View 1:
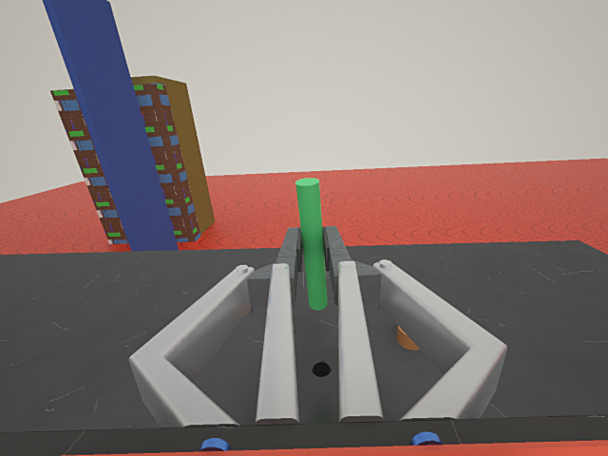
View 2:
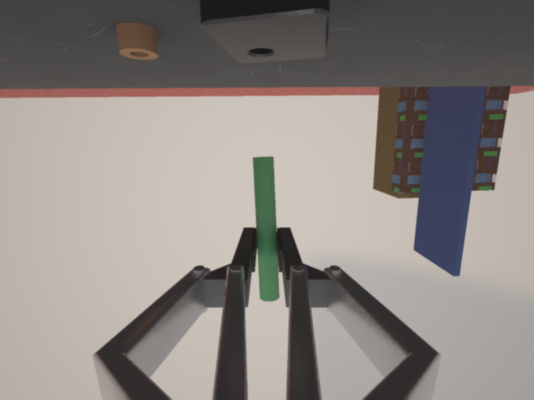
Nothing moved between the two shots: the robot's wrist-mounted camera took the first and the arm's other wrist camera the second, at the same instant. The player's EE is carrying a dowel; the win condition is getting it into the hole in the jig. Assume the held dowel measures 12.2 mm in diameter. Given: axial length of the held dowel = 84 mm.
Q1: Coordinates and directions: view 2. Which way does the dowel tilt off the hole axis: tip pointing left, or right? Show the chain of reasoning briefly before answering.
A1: Tip at (263, 157)
50 mm back along its center line: (267, 241)
If it were straight, that would be at (264, 239)
The difference has a component of 2.3 px right
At about 1.65 px/mm, that's 2.3 / 1.65 = 1.4 mm
Its back end leans asin(1.4 / 50) = 2° that way, so its tip points left
So: Left
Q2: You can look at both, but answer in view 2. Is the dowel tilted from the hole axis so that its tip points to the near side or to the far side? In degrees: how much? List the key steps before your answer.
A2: Tip at (263, 157)
50 mm back along its center line: (267, 241)
If it were straight, that would be at (264, 239)
The difference has a component of 3.0 px to the near side
At about 0.58 px/mm, that's 3.0 / 0.58 = 5.2 mm
Its back end leans asin(5.2 / 50) = 6° that way, so its tip points to the far side
So: 6 deg to the far side
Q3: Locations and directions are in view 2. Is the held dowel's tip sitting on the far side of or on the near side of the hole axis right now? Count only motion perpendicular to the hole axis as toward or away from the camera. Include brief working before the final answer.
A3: View 2: tip at (263, 157), hole at (261, 52)
View 1: tip at (318, 303), hole at (321, 368)
Let g be the gap along the axis, d the offset away from view 2's camera, and s the offset to the right in view 2
s ≈ -0.1 mm
In view 2 it looks 53.1 mm out along the axis: 0.96 g + 0.29 d = 53.1
In view 1 it looks 38.2 mm out along the axis: 0.64 g + 0.77 d + 0.01 s = 38.2
Solving: g = 53.8 mm, d = 4.9 mm
So: Far side
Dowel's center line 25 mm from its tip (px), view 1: (315, 273)
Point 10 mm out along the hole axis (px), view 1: (320, 358)
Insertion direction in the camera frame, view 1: [0.05, 0.92, 0.39]
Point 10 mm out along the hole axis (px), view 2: (261, 73)
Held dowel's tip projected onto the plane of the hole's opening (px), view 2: (261, 56)
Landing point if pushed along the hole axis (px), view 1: (321, 361)
